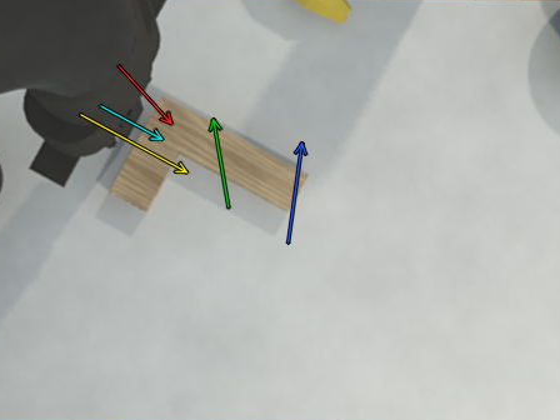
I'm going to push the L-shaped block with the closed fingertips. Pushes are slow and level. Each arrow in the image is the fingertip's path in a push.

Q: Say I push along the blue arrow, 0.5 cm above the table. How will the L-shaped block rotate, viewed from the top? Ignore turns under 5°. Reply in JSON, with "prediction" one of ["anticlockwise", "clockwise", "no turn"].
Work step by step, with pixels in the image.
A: The push goes from (288, 242) to (302, 143).
In the image, it goes mostly up.
The center of mass is at (202, 159).
The push's line passes right of the center of mass.
Pushing up, right of the center of mass, turns it counterclockwise.
Answer: {"prediction": "anticlockwise"}
